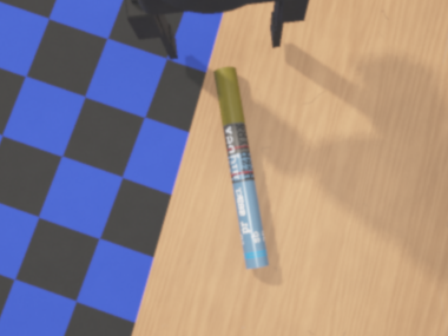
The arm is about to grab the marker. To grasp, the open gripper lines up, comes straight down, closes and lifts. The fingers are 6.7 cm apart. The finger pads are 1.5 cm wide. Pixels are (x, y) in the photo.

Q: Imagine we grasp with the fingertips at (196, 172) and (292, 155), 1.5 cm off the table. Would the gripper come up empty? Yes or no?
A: Yes
